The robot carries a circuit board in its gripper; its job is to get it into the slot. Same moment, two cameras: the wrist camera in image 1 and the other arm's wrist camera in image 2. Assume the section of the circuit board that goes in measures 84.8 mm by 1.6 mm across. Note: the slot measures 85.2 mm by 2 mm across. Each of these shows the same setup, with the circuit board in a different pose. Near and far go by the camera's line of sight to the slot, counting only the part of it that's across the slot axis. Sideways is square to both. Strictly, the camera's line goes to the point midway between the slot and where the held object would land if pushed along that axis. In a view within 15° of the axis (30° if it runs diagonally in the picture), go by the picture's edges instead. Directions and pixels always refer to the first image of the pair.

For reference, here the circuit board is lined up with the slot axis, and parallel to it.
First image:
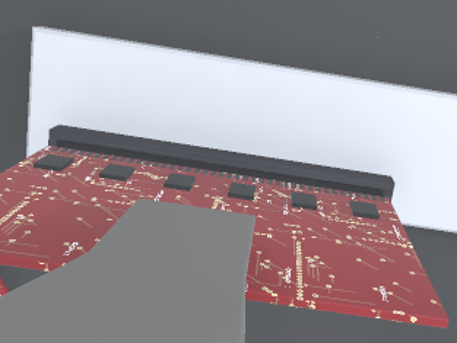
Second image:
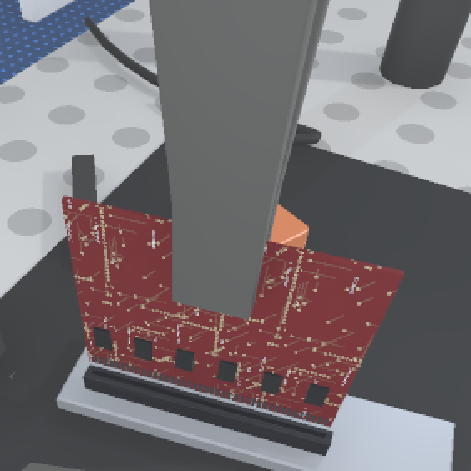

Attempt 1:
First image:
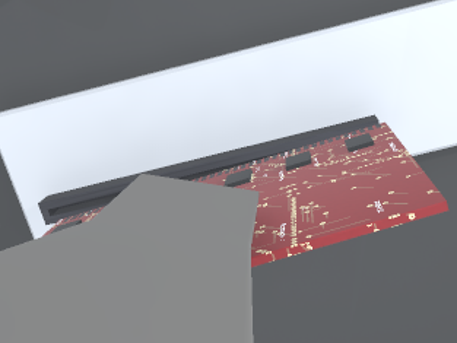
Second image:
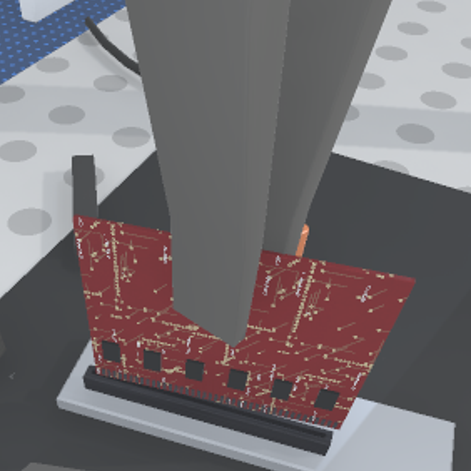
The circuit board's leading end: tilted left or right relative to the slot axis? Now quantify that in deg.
0°
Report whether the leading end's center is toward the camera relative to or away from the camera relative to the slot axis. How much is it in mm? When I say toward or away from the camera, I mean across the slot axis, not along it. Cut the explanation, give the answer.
Toward, 2.1 mm

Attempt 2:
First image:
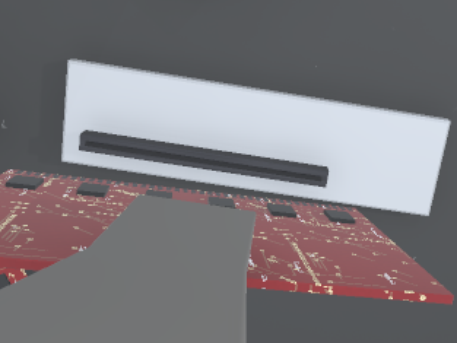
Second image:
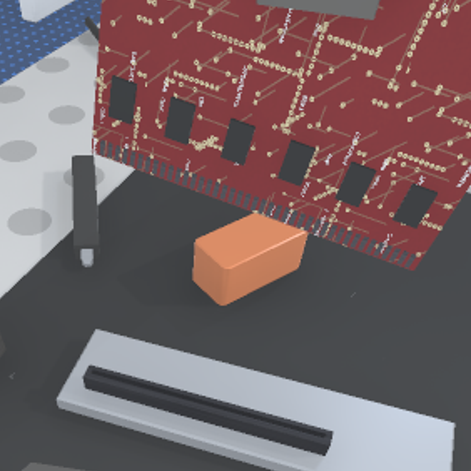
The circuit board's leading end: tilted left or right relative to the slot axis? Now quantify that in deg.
Left, 6°
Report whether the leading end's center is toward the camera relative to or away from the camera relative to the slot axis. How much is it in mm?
Toward, 11.1 mm

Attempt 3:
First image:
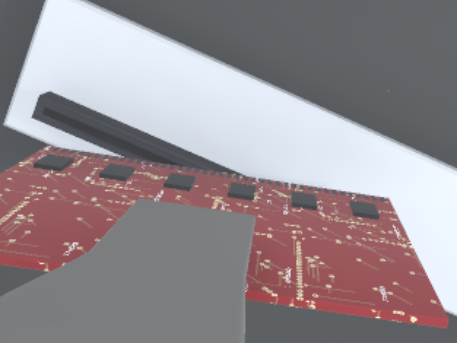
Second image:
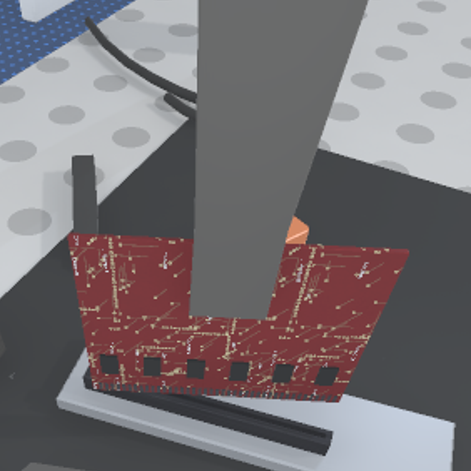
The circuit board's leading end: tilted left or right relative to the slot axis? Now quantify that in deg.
0°
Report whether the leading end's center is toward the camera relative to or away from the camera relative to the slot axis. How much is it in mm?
Toward, 3.2 mm

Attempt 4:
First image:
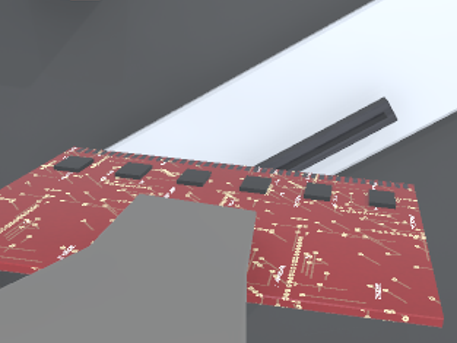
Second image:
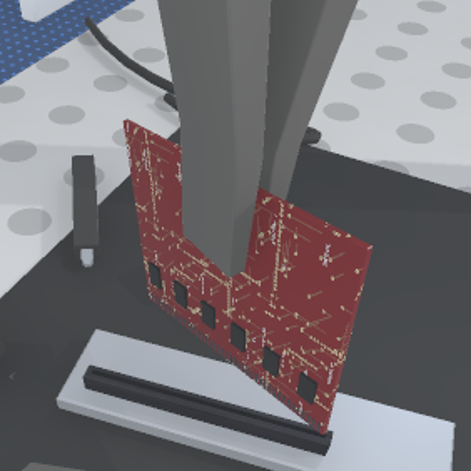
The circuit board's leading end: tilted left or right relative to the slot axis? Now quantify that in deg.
Right, 6°
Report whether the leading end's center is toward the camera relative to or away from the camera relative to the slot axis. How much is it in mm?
Toward, 9.3 mm

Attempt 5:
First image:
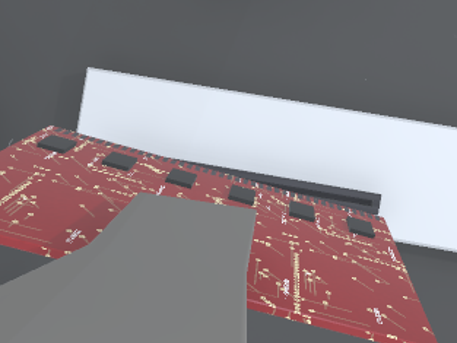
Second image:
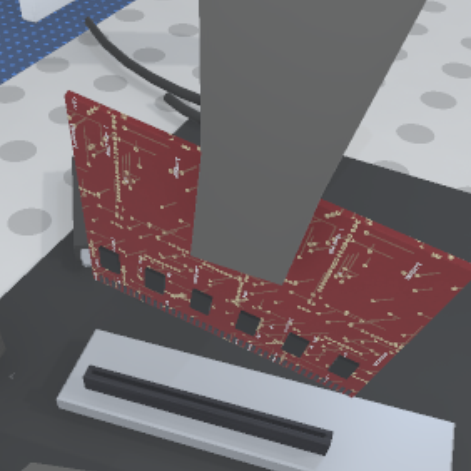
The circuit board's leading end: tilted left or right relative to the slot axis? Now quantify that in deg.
Left, 4°
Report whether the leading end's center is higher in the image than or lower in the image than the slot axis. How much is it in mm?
Higher, 1.5 mm
